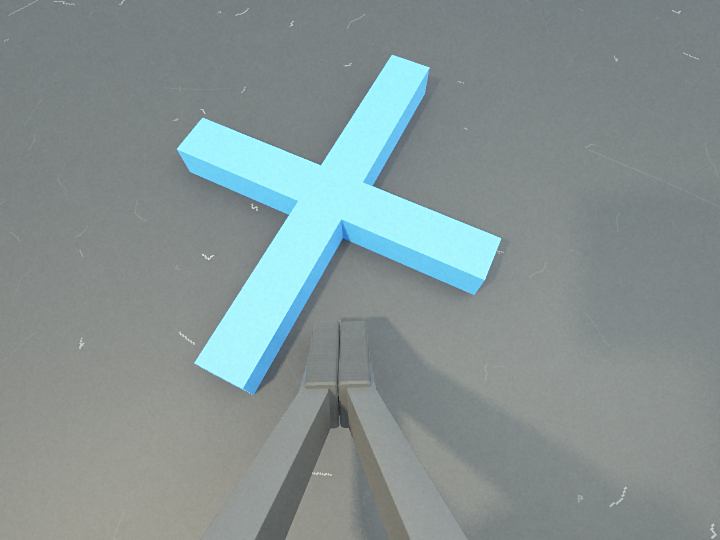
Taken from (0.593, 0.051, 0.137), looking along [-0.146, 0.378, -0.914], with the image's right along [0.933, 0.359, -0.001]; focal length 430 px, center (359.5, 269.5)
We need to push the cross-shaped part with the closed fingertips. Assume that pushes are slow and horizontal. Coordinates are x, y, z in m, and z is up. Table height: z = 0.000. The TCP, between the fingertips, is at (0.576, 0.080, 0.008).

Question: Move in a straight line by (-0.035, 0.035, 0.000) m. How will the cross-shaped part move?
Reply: It slides, and turns clockwise by about 25° (seen from above).

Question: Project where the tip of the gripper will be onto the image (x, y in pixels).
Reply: (284, 213)

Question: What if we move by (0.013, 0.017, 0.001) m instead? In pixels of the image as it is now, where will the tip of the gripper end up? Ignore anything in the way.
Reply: (399, 306)

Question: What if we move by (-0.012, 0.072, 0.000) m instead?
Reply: (383, 152)

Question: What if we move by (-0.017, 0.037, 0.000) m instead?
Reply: (335, 224)

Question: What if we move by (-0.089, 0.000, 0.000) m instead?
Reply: (94, 248)

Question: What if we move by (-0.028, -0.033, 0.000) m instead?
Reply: (207, 413)
